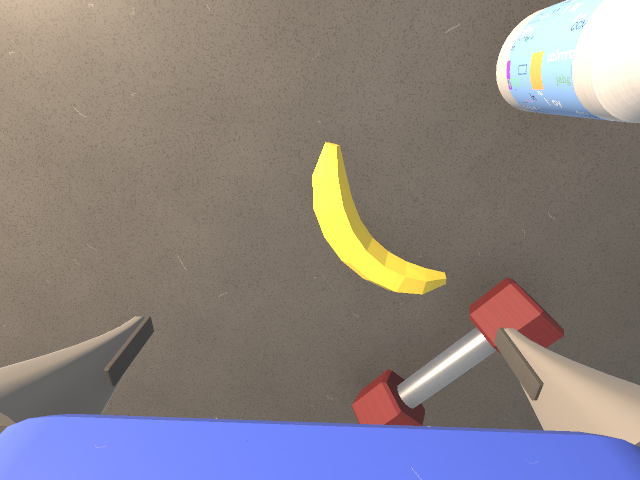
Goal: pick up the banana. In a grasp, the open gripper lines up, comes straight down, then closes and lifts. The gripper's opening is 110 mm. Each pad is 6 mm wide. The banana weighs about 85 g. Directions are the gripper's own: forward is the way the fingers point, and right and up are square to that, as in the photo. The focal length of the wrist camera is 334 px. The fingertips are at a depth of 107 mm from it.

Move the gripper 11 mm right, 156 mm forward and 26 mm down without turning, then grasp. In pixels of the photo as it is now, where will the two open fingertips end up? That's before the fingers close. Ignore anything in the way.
(269, 222) and (410, 227)

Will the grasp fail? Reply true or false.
true

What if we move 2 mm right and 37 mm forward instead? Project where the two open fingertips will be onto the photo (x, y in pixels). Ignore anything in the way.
(200, 267) and (460, 275)

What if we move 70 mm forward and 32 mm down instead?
(224, 289) and (423, 295)

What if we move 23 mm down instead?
(165, 377) and (479, 388)

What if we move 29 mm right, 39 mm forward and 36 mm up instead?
(259, 184) and (547, 192)

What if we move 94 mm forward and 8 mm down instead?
(231, 233) and (418, 238)

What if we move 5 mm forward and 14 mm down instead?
(167, 345) and (478, 356)

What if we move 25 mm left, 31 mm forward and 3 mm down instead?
(129, 279) and (398, 287)
